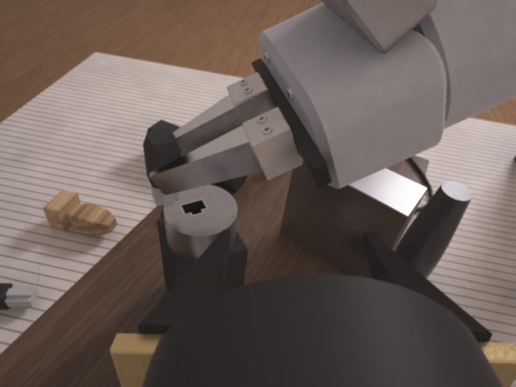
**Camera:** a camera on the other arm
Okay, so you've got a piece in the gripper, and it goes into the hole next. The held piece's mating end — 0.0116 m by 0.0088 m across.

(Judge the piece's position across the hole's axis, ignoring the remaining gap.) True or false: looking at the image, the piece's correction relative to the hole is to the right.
True
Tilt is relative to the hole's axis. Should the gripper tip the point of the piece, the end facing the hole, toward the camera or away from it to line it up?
Toward the camera
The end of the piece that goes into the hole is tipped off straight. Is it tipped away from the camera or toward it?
away
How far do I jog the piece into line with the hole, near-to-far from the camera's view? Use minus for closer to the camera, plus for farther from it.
+5.2 mm
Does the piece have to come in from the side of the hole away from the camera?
No
